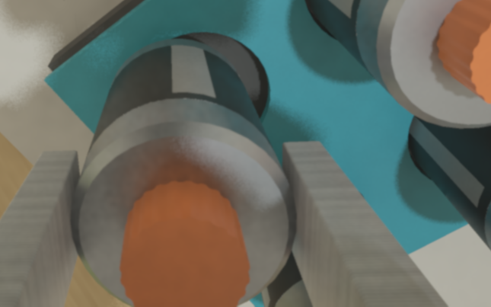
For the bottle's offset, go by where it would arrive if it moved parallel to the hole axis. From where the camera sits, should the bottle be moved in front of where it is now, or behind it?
behind
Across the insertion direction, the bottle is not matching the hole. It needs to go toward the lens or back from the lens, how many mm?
Back from the lens, 2 mm.
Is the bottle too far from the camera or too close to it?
Too close to the camera, by 2 mm.
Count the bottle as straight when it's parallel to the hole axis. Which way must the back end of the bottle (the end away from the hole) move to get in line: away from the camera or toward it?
Away from the camera
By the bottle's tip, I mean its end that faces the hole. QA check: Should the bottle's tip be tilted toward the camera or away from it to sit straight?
The tip should be tilted 6° toward the camera.
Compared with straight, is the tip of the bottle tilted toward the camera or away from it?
The tip is tilted 6° away from the camera.
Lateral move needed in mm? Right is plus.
8 mm
